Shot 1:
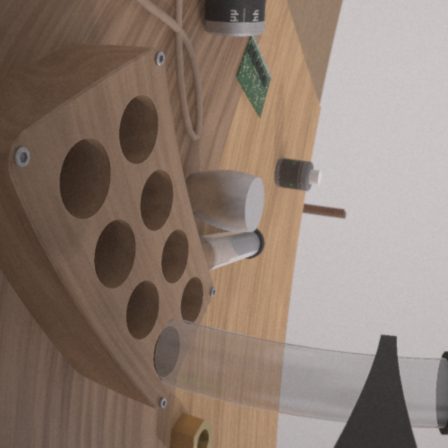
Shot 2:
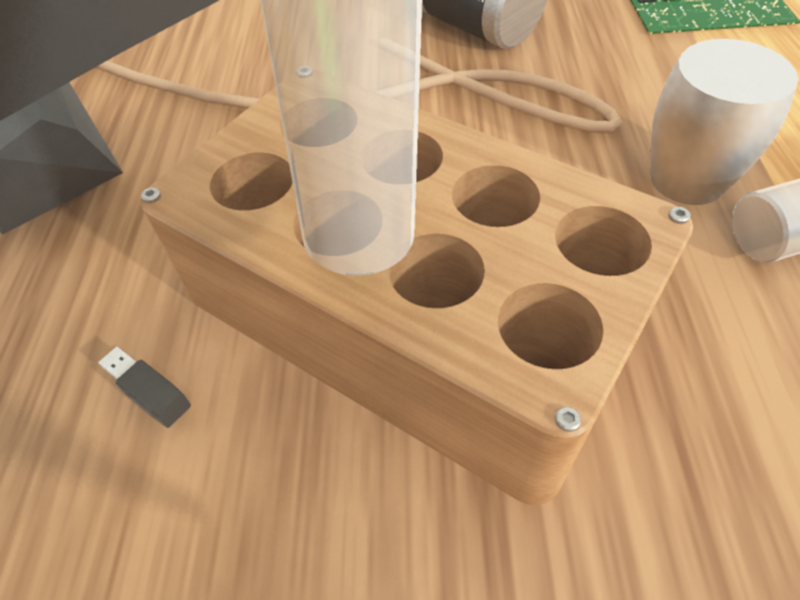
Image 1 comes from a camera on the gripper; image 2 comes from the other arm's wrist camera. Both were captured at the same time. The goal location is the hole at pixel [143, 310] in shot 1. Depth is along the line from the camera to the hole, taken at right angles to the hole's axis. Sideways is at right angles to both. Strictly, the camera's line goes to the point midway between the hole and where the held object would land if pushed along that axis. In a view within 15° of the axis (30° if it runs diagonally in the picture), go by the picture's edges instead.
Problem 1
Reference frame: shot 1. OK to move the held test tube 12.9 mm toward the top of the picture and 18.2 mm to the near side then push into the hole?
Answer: No. That move goes the wrong way. Swing the held test tube's tail end 2.3° to the near side, pivoting on its tip. Move the held test tube 12.9 mm toward the top of the picture and 18.2 mm to the far side. Then push it straight in.
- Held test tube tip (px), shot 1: [170, 350]
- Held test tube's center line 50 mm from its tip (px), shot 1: [297, 380]
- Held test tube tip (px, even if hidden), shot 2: [358, 235]
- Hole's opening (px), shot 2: [436, 269]
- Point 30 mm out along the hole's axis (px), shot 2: [437, 193]
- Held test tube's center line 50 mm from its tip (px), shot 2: [344, 42]
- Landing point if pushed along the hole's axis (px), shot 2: [367, 300]
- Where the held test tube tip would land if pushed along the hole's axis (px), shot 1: [115, 330]
